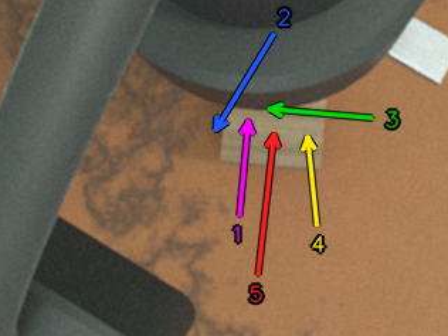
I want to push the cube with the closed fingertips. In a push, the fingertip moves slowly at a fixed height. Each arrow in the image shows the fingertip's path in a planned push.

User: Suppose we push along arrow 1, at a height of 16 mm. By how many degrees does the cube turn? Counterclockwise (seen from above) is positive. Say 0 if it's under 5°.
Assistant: -38
